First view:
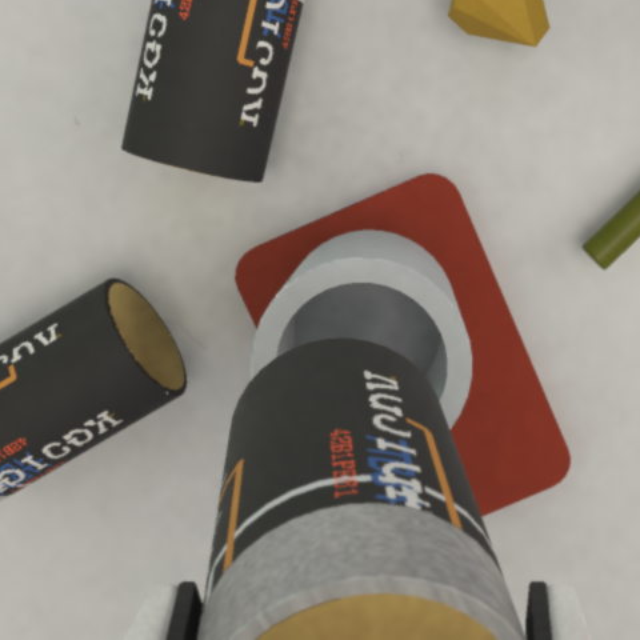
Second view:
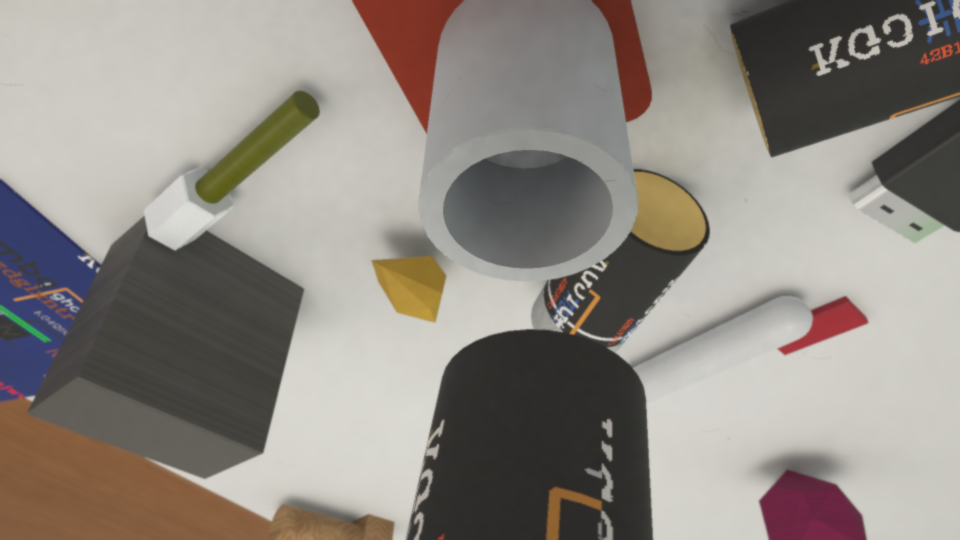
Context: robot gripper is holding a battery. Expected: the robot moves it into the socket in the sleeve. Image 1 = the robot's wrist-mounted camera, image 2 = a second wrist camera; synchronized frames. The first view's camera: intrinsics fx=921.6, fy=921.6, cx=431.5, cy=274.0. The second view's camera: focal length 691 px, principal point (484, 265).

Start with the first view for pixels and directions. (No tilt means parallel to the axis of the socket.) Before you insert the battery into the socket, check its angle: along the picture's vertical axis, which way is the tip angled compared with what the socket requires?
Up
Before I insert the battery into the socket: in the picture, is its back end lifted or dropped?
Dropped
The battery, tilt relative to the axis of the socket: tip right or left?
left
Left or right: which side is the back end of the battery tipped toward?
Right
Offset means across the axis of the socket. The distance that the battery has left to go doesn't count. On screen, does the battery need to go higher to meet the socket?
Yes
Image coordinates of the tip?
(338, 438)
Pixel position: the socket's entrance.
(361, 367)
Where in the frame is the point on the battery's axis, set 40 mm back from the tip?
(354, 596)
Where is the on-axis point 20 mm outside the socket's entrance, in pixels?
(357, 395)
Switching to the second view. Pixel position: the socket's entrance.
(527, 214)
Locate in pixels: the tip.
(541, 396)
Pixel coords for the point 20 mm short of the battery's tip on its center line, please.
(531, 511)
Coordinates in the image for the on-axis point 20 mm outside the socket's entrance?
(528, 293)
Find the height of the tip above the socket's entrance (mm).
41 mm
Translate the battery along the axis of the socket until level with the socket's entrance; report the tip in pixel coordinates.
(537, 212)
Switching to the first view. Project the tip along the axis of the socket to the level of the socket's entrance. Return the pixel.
(352, 370)
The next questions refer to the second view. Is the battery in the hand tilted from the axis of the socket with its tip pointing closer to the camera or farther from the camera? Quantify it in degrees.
farther, 8.2 deg
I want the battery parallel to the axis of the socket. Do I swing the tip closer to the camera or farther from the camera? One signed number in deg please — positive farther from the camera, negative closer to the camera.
-8.2
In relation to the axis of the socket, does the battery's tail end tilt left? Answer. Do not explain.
yes
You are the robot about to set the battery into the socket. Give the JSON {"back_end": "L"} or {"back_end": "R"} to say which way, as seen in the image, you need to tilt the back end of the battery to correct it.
{"back_end": "R"}
